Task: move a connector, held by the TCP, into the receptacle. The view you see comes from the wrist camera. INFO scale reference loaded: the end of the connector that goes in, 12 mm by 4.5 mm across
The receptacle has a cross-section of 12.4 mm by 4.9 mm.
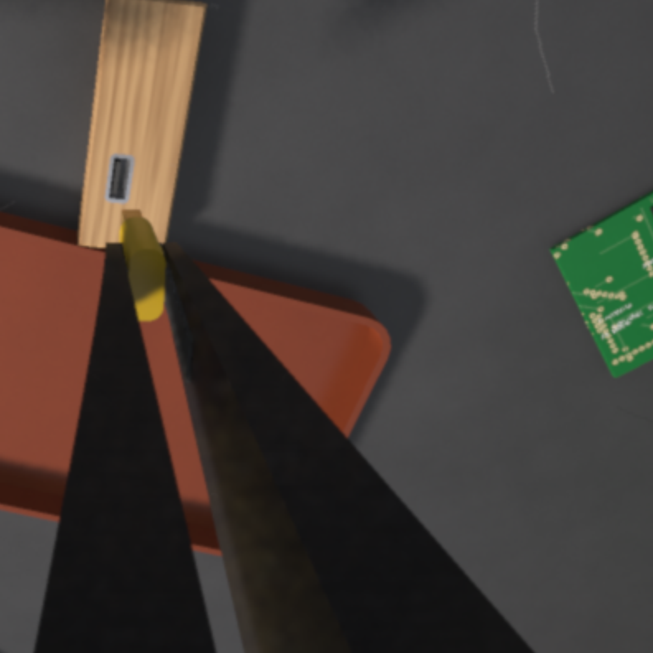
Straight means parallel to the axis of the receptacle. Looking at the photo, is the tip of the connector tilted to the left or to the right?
To the left.
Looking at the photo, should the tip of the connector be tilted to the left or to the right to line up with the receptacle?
To the right.
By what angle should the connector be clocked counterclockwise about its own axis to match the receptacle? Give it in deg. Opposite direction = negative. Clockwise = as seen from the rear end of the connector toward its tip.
-6.2
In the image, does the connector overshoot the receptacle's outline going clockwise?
No.
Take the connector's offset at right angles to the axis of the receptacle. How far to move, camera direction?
1.2 mm toward the camera.
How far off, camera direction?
1.2 mm too far from the camera.
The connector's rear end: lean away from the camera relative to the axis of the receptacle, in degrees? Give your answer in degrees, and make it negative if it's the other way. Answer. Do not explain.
-1.9
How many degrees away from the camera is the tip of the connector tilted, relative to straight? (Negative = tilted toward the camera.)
1.9°
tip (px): [130, 233]
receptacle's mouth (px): [119, 178]
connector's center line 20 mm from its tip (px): [139, 262]
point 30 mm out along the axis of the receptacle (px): [126, 211]
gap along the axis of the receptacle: 42.9 mm
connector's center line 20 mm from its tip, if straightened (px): [136, 265]
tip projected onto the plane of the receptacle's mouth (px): [120, 182]
